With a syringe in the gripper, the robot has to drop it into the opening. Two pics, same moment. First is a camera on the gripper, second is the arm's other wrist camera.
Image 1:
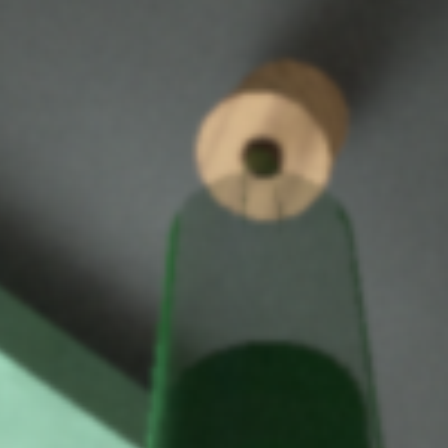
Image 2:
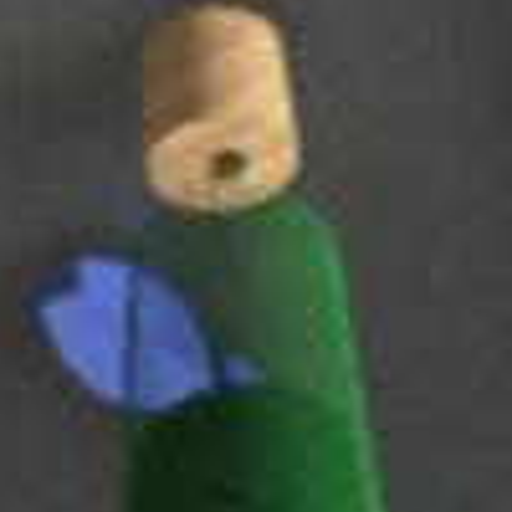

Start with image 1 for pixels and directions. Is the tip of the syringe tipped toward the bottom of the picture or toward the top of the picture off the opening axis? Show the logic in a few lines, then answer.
Tip at (259, 162)
30 mm back along its center line: (263, 339)
If it were straight, that would be at (184, 273)
The difference has a component of 69.1 px toward the bottom of the picture
At about 10.01 px/mm, that's 69.1 / 10.01 = 6.9 mm
Its back end leans asin(6.9 / 30) = 13° that way, so its tip points toward the top of the picture
=> up
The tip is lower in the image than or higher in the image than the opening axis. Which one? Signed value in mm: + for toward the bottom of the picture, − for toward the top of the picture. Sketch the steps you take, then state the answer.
Tip at (259, 162), opening at (262, 157)
Gap along the axis ≈ 0.7 mm
Pushed straight in, it lands at (261, 160)
Its miss has a component of 2.6 px toward the bottom of the picture
Scale that way ≈ 8.16 px/mm
Offset = 2.6 / 8.16 = 0.3 mm
=> 0.3
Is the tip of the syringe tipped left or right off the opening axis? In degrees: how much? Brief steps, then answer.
Tip at (259, 162)
30 mm back along its center line: (263, 339)
If it were straight, that would be at (184, 273)
The difference has a component of 71.7 px right
At about 10.81 px/mm, that's 71.7 / 10.81 = 6.6 mm
Its back end leans asin(6.6 / 30) = 13° that way, so its tip points left
=> left, 13 degrees
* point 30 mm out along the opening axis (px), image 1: (188, 267)
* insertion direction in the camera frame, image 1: [0.13, -0.29, 0.95]
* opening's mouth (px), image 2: (223, 165)
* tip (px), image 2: (227, 169)
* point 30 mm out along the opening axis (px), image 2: (256, 435)
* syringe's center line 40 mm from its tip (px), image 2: (245, 468)
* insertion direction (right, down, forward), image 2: [-0.15, -0.75, 0.65]
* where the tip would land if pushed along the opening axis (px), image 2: (226, 163)
